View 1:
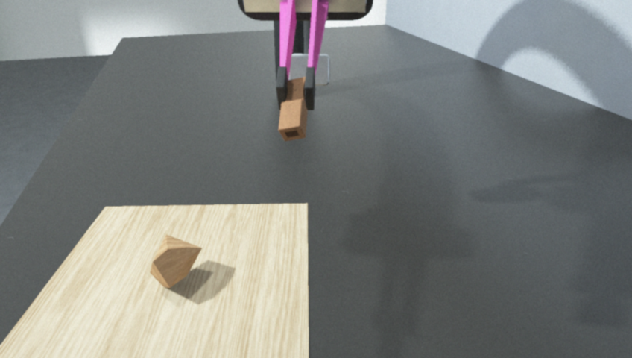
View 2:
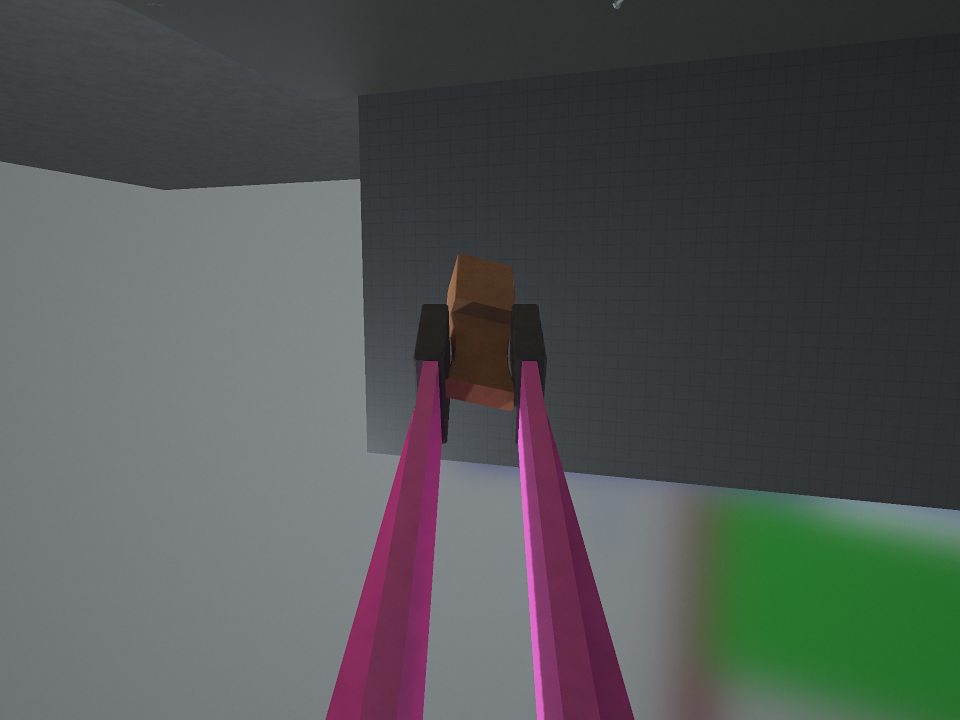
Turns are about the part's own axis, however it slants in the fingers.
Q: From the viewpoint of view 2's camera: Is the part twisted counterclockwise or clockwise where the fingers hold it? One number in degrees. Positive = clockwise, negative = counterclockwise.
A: 15.6
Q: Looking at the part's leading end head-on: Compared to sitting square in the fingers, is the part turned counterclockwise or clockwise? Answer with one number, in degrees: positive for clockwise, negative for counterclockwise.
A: -15.6
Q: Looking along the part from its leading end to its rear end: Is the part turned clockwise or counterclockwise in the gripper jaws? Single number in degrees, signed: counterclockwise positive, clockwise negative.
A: 15.6
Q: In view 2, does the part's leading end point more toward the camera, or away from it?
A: away
